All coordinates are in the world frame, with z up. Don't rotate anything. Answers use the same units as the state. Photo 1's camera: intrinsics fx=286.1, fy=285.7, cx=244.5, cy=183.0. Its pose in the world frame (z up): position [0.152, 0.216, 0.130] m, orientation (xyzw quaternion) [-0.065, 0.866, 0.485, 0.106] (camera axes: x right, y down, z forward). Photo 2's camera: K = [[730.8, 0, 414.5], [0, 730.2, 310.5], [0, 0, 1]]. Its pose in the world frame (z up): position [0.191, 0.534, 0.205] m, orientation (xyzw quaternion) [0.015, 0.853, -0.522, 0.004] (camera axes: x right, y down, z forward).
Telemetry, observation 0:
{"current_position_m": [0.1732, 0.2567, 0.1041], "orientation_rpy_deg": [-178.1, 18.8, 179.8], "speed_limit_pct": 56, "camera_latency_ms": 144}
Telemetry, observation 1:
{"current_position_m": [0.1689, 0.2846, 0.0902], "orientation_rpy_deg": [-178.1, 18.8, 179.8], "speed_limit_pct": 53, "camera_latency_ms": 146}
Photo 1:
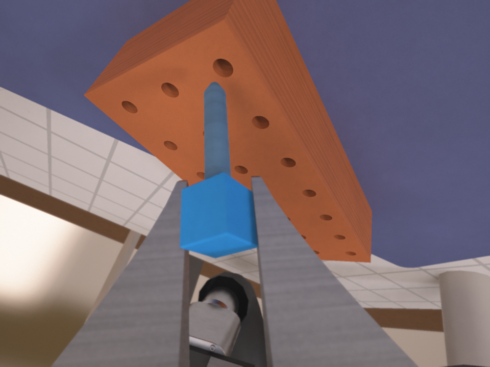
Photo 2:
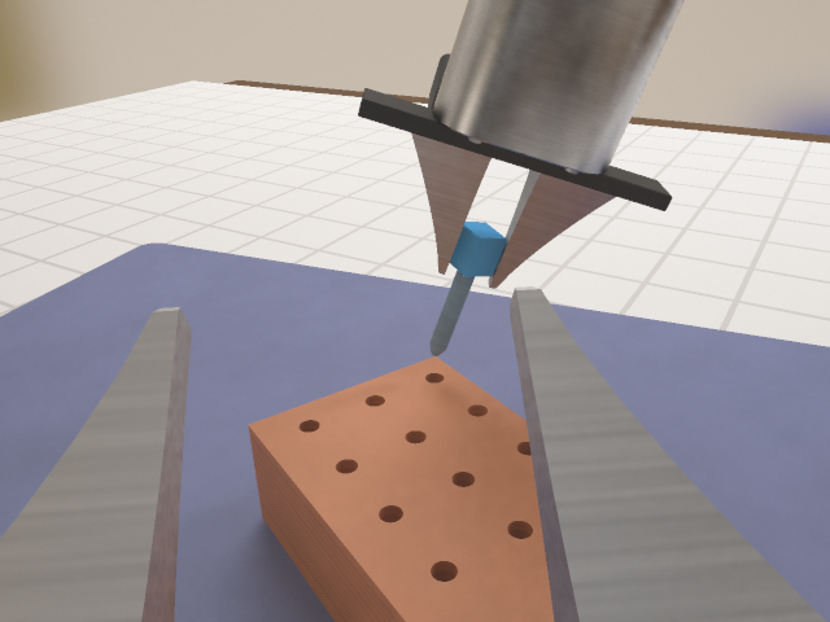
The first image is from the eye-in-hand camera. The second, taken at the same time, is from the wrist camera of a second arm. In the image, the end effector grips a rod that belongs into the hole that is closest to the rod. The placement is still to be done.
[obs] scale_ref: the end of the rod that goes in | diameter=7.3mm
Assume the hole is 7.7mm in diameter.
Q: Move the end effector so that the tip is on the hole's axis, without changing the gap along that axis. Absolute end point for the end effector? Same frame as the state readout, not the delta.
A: [0.1691, 0.2856, 0.0902]

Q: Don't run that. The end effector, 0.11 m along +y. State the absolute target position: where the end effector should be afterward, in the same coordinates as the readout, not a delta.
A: [0.1689, 0.3946, 0.0902]

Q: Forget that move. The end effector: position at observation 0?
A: [0.1732, 0.2567, 0.1041]
